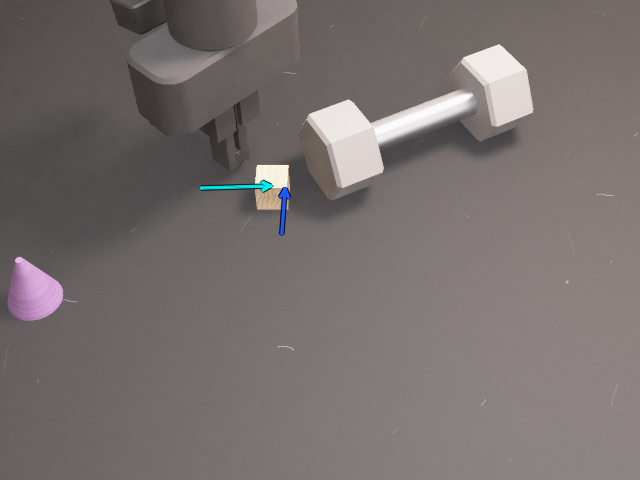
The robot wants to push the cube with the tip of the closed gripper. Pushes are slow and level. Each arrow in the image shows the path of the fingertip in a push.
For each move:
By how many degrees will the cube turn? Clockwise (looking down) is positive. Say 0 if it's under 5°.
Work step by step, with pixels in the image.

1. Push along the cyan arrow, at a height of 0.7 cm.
Center of mass: [272, 187]
Path: [201, 187] to [270, 185]
Looking along the push, its line passes 0.7 cm left of the center of mass.
Pushing on the left turns it clockwise.
Answer: 42
